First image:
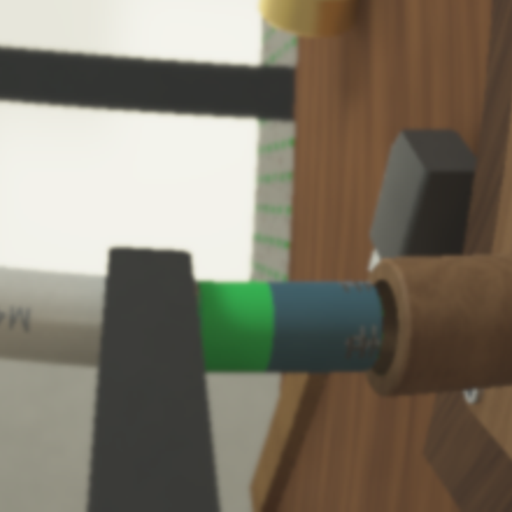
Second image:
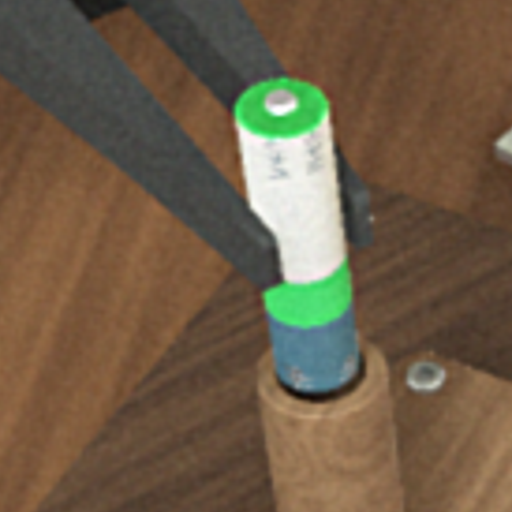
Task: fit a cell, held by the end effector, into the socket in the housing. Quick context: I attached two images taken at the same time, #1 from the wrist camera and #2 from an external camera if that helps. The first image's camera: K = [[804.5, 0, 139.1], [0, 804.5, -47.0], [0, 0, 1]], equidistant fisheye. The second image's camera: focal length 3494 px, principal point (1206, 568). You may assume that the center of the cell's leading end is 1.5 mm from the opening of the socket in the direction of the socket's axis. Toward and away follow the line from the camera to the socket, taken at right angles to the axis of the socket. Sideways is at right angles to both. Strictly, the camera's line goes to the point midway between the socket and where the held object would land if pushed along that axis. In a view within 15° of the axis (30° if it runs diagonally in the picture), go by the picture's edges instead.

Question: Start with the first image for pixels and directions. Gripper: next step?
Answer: It's lined up and straight, so push it straight in.
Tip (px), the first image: (368, 326)
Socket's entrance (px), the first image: (380, 327)
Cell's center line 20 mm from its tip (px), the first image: (192, 326)
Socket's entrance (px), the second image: (321, 370)
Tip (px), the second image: (317, 363)
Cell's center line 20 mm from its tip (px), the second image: (301, 251)
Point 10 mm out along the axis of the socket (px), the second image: (313, 315)
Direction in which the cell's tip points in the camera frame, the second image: [-0.10, 0.64, 0.76]
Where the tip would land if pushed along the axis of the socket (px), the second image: (318, 371)
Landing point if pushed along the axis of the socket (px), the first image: (381, 325)
